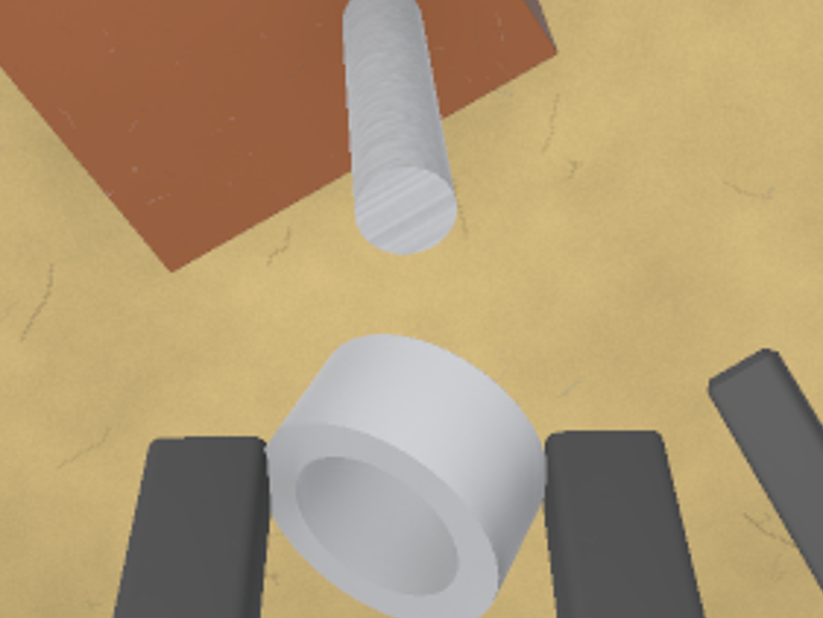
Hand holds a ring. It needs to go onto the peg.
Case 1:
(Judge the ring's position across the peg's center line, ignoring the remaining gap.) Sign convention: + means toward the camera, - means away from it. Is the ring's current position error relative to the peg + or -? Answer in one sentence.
The error is -.
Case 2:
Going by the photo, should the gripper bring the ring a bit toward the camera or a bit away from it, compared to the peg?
A bit toward the camera, 2 mm.
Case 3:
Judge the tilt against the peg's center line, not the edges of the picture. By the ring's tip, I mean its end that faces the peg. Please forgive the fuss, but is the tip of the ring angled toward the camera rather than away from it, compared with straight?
Yes
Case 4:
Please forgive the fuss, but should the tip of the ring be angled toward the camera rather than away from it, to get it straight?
No
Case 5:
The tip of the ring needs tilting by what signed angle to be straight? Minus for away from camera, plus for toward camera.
-6°
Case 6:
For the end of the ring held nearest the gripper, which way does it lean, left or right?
left
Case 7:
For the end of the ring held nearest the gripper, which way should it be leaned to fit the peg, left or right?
right
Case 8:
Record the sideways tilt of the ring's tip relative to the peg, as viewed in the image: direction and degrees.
Right, 32°
